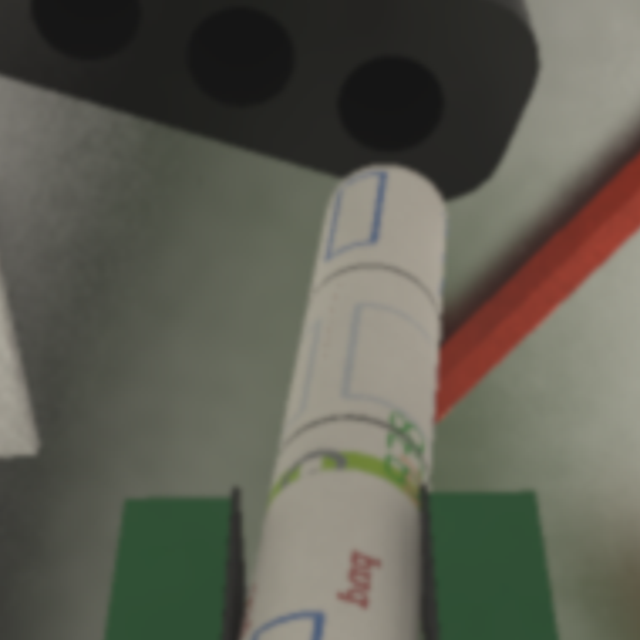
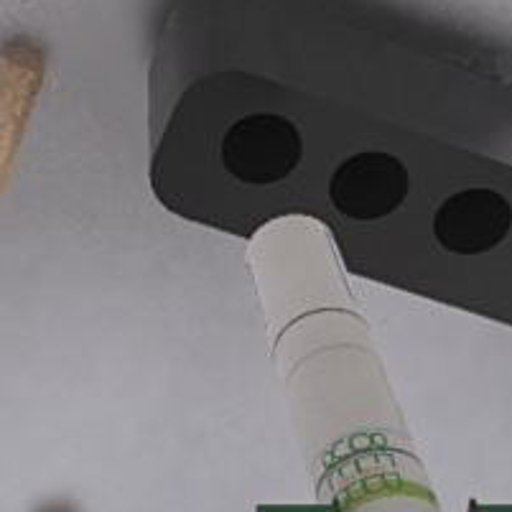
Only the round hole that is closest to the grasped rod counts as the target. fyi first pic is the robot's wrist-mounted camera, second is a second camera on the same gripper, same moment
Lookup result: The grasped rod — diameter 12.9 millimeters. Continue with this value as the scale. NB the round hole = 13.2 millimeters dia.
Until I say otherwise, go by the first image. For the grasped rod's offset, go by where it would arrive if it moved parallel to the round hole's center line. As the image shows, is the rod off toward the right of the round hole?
No
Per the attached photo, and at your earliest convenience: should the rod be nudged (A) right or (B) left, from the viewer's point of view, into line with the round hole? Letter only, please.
A
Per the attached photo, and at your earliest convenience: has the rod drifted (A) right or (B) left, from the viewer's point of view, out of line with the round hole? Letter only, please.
B
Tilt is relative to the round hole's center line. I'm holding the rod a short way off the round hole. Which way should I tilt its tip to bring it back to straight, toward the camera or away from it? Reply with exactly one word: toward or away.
toward
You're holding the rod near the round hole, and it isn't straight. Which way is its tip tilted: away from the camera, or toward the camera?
away
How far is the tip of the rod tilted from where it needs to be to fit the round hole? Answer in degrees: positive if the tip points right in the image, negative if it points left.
+6°
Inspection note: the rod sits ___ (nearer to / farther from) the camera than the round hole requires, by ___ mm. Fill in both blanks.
Nearer to, 0.7 mm
